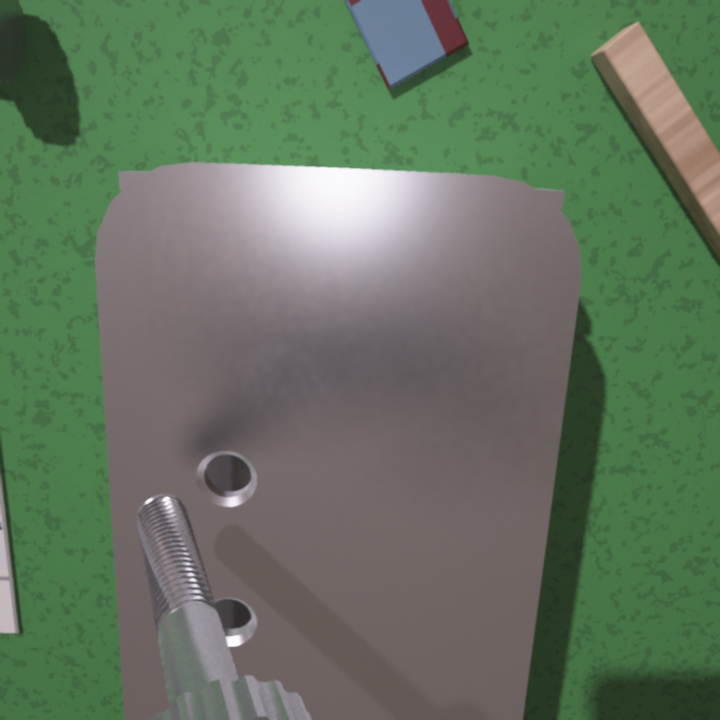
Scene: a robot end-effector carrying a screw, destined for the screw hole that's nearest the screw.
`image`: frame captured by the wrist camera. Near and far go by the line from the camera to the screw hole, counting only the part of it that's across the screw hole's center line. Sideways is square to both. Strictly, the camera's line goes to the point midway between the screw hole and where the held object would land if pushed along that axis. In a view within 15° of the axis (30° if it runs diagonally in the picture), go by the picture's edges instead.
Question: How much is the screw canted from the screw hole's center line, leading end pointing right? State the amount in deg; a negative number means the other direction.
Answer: -21
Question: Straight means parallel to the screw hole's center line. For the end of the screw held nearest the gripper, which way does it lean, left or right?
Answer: right
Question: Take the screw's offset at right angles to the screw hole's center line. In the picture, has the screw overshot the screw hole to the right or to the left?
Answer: It has overshot to the left.
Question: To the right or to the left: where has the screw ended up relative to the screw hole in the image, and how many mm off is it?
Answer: To the left, 7.4 mm
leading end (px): (161, 515)
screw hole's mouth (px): (226, 479)
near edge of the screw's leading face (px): (170, 494)
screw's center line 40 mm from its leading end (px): (205, 694)
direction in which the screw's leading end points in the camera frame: [-0.38, -0.30, 0.88]
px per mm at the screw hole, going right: 5.5
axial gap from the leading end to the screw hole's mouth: 14.4 mm
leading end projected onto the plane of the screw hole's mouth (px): (182, 476)
